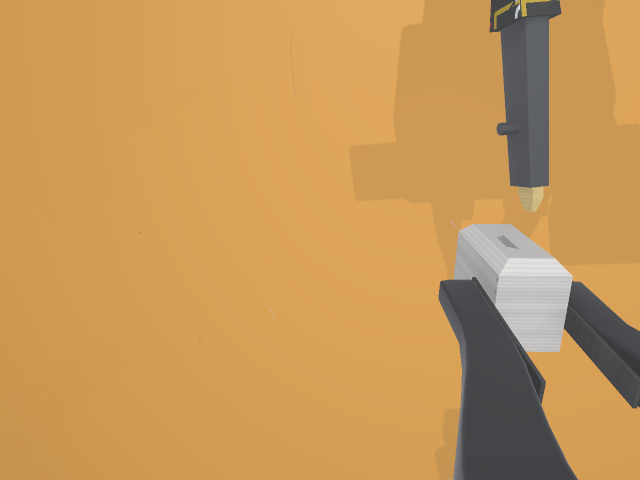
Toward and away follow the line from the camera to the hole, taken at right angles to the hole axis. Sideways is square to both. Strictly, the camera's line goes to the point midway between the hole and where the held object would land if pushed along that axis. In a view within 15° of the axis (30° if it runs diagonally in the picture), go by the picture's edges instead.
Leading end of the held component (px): (529, 210)
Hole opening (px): (506, 241)
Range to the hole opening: 10.5 cm
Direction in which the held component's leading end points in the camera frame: [0.10, 0.98, 0.17]
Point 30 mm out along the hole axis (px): (527, 81)
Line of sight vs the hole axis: 73°
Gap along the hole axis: 2.7 mm
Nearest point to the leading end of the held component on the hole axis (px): (507, 228)
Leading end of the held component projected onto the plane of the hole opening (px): (527, 222)

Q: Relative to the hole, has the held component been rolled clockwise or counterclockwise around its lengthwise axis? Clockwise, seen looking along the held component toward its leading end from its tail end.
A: Counterclockwise

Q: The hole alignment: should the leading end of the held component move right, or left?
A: Left

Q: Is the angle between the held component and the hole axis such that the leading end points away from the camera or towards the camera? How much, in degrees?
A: 5° towards

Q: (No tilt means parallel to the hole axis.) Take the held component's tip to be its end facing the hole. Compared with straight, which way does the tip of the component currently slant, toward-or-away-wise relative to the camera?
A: Toward the camera

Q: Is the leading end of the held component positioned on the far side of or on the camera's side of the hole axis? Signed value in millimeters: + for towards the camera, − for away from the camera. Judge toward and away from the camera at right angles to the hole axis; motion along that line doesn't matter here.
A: -16.6

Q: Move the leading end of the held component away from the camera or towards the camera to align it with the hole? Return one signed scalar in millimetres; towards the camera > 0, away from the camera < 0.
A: 16.6

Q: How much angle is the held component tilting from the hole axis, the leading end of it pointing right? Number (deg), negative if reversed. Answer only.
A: 9

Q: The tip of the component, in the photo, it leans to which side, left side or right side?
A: right
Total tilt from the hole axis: 10°
